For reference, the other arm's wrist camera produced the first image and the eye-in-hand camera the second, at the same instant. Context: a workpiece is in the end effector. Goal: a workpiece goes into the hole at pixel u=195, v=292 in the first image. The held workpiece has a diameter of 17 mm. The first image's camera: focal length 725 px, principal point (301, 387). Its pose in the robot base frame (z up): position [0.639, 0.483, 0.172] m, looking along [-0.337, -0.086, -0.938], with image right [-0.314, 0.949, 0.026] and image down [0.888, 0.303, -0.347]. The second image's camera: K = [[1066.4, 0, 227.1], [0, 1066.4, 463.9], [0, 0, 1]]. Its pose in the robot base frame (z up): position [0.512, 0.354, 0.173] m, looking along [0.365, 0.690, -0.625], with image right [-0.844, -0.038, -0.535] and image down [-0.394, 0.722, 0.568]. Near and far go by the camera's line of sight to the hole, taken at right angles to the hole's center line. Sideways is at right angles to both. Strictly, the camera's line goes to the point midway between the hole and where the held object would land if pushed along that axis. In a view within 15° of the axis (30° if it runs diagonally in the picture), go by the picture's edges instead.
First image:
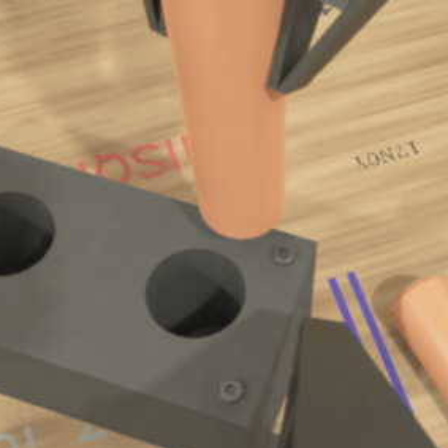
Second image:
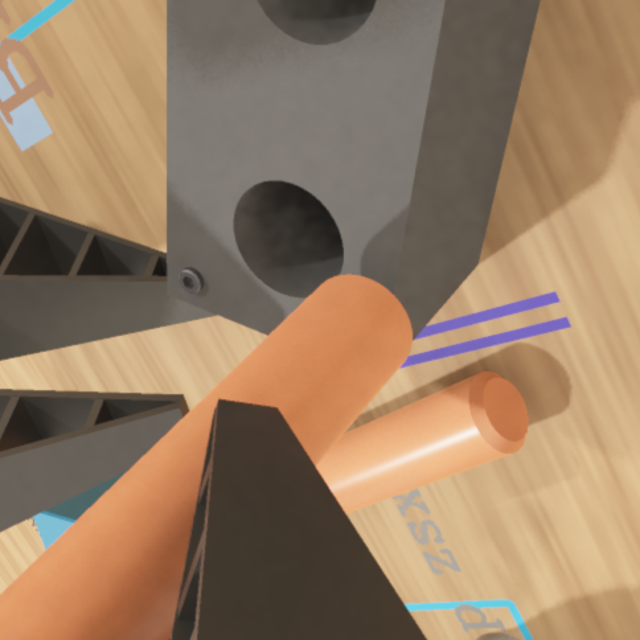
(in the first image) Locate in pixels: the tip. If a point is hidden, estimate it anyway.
(242, 207)

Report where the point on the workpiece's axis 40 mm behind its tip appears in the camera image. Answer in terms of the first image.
(229, 50)

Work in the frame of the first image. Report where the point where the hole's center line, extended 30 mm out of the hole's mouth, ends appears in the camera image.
(174, 204)

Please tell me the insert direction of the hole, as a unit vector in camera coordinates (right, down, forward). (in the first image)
[-0.03, 0.35, 0.94]

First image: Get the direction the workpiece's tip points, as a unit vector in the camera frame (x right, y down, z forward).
[-0.03, 0.35, 0.94]

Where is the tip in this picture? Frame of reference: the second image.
(366, 319)

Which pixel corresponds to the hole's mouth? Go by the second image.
(287, 241)

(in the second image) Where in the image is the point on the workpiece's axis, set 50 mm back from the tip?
(179, 518)

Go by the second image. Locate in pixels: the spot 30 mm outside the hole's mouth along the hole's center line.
(180, 334)

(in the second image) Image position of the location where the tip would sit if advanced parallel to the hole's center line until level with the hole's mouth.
(385, 299)

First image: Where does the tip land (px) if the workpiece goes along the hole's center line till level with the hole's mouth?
(244, 225)

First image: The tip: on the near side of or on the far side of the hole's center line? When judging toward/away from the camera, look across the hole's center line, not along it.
Far side

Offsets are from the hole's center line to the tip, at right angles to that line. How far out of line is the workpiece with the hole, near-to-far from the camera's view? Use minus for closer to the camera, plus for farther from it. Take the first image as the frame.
+14 mm

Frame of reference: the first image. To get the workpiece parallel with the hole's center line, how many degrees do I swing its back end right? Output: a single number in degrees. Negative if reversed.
0.0
